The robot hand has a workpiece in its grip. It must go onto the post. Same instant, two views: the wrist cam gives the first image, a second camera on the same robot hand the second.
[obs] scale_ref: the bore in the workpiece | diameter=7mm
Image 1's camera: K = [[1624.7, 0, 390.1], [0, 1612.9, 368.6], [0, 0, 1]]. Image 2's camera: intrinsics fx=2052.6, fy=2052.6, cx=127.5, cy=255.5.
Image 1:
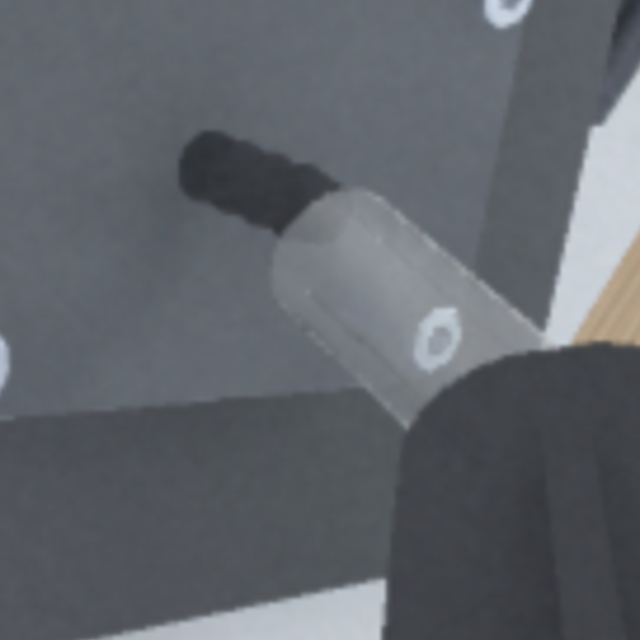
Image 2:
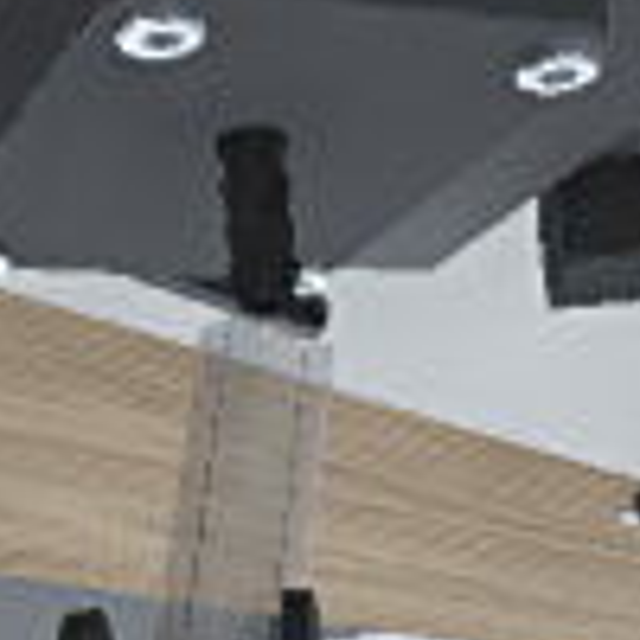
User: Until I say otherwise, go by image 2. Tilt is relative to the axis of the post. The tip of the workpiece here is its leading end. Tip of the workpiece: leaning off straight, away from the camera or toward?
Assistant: Away

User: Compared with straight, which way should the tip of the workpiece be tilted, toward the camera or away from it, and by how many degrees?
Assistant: Toward the camera, 8.2°

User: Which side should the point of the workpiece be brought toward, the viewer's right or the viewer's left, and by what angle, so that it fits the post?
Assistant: The viewer's left, 11.9°

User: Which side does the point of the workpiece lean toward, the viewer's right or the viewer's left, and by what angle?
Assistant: The viewer's right, 11.9°

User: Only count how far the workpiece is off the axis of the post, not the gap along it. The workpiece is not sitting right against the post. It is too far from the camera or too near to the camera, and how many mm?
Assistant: Too near to the camera, by 3.8 mm.
